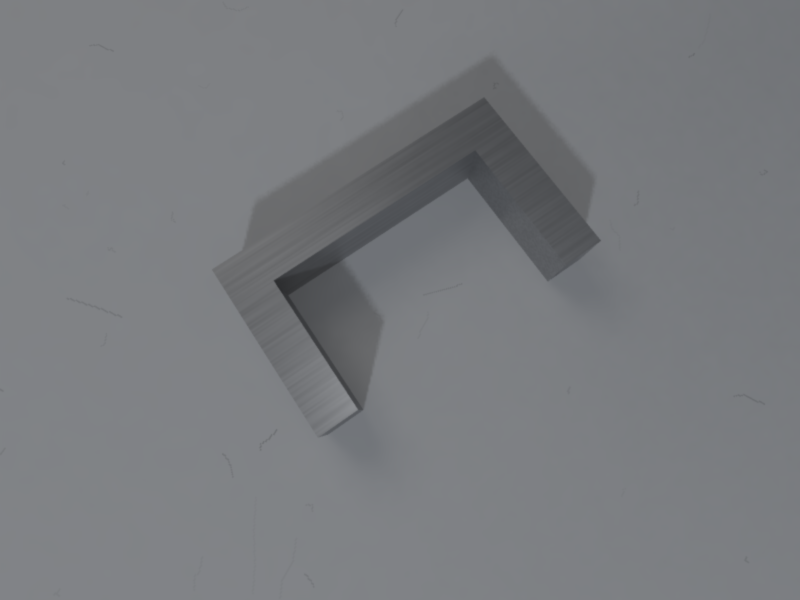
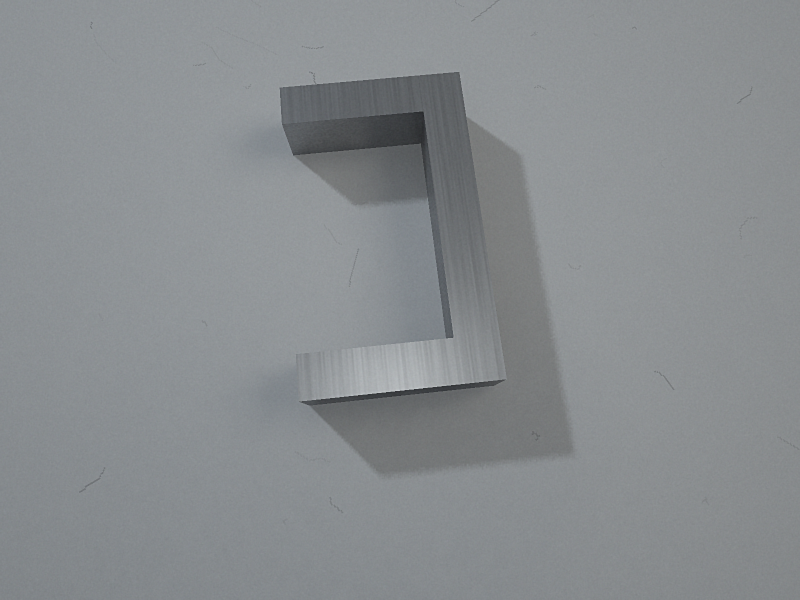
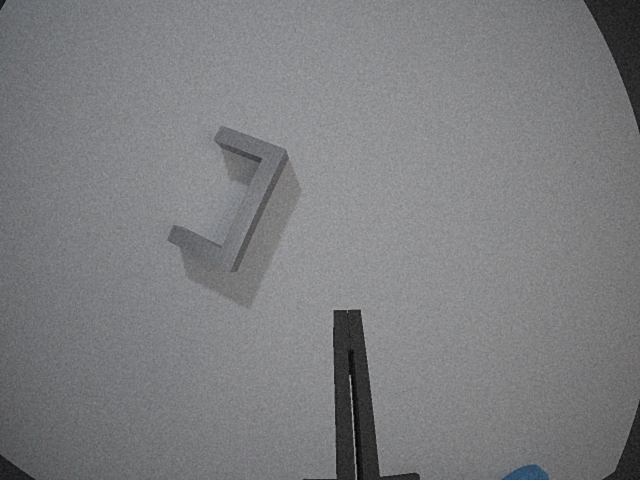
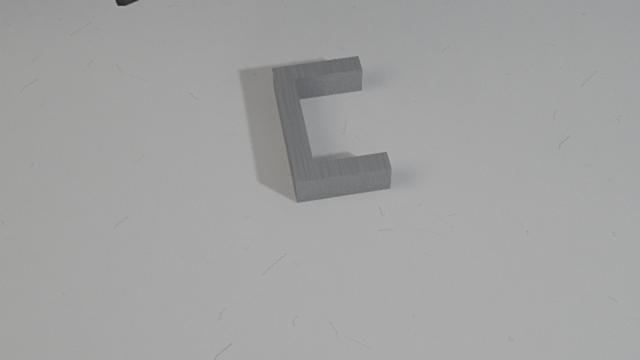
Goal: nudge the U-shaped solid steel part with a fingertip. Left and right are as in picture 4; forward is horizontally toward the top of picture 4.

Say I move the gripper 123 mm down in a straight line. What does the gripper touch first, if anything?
The table
